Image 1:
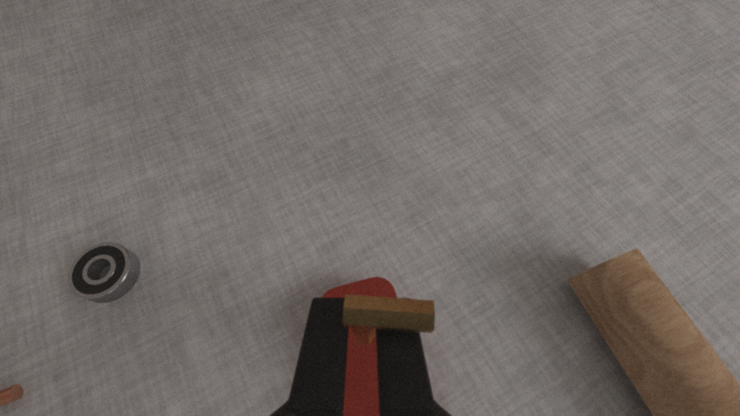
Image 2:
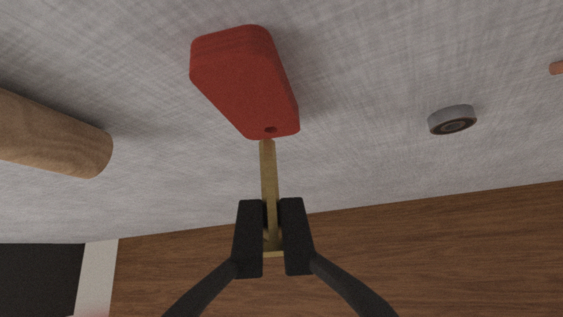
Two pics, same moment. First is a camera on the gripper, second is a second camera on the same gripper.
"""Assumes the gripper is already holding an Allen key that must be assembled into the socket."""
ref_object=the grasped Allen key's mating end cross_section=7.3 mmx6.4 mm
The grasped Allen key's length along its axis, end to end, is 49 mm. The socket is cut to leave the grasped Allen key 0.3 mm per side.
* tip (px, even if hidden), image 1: [364, 334]
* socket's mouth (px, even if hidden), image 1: [357, 308]
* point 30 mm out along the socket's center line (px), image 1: [356, 289]
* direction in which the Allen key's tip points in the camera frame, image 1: [0.00, 0.43, 0.90]
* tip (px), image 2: [266, 140]
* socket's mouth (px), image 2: [271, 129]
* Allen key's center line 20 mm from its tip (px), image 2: [269, 184]
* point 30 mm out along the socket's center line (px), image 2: [274, 189]
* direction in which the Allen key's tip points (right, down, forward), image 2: [-0.08, -0.94, 0.34]
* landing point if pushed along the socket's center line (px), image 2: [265, 120]
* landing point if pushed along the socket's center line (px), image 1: [364, 338]
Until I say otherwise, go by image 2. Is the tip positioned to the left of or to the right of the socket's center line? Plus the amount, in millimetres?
2.4 mm left
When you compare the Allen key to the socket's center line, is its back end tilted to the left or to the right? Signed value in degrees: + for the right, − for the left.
+1
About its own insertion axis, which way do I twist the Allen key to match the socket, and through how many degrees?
Counterclockwise, through 19 degrees.
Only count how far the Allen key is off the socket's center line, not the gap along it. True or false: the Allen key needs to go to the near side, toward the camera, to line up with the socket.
False
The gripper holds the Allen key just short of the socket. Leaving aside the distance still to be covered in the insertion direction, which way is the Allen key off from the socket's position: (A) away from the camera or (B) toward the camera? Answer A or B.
B
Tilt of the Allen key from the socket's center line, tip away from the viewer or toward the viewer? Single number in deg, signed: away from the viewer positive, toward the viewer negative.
+1
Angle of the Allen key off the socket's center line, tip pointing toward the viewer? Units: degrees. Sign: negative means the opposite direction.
-1
